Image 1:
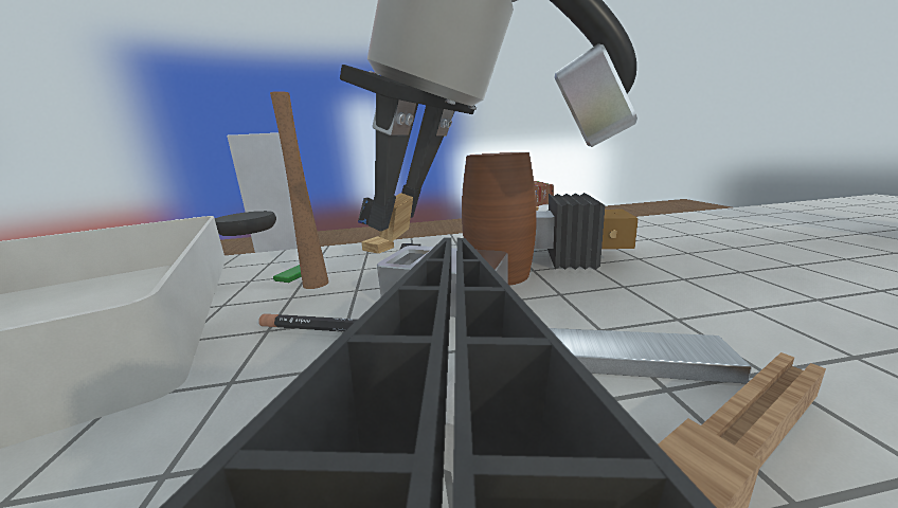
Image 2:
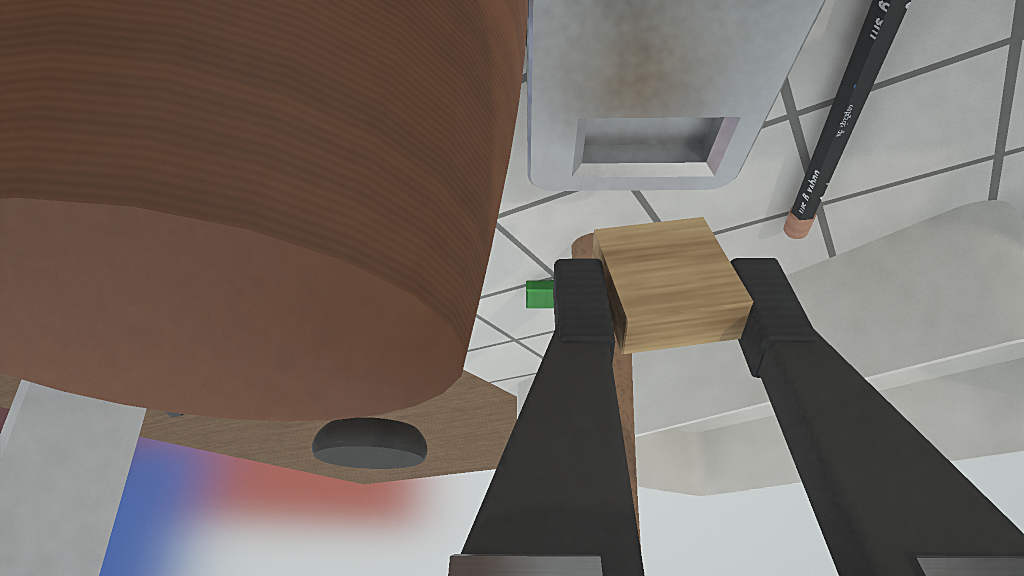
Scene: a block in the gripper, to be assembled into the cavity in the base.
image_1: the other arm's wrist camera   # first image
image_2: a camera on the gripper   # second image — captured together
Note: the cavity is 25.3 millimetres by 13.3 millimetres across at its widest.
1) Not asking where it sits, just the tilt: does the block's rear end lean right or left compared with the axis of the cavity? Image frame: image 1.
right
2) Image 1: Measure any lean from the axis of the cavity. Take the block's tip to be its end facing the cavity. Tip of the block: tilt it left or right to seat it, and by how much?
Right by 11°
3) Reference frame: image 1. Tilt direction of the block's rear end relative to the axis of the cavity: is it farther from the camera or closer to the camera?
closer
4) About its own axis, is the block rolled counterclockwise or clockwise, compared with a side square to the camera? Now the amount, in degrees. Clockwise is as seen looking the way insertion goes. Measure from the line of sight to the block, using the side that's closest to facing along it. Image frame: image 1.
27 degrees clockwise
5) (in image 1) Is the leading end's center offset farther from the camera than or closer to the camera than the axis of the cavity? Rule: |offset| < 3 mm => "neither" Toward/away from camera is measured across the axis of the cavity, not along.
farther
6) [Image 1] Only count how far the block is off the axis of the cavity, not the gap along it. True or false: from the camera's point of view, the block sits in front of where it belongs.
False
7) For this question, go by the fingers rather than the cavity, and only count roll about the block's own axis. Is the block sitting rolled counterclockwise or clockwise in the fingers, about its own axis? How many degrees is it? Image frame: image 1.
1 degree counterclockwise
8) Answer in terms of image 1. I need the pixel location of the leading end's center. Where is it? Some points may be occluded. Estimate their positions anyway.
(394,232)
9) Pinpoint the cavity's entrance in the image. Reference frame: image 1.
(408,256)
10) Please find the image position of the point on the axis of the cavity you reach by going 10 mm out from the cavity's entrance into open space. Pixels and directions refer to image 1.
(407,241)
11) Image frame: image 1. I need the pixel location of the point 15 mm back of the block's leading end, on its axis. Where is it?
(397,212)
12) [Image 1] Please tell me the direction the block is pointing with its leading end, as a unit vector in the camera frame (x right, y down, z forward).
[-0.19, 0.84, 0.52]
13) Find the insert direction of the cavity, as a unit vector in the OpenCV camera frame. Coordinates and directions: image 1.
[0.06, 0.96, 0.29]
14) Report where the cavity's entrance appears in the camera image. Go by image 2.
(650,149)
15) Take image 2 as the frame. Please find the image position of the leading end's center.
(645,240)
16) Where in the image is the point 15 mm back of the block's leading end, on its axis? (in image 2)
(670,294)
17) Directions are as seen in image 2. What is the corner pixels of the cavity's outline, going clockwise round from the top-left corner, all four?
(588,126), (726,124), (707,170), (582,171)
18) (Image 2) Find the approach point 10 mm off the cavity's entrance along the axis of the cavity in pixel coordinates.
(655,191)
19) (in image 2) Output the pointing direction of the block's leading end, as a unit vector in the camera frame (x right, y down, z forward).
[-0.13, -0.69, 0.71]
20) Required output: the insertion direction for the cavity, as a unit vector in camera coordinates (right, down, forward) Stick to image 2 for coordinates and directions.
[0.00, -0.89, 0.46]
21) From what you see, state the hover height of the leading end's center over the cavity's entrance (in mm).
15.2
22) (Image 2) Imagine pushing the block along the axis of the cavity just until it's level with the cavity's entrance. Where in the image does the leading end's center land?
(638,178)
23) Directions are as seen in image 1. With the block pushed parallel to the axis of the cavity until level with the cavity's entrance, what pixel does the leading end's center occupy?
(397,255)
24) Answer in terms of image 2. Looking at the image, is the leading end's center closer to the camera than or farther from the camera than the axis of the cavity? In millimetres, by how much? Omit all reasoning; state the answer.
8.6 mm farther
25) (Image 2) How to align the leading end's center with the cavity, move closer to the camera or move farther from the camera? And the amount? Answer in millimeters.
8.6 mm closer
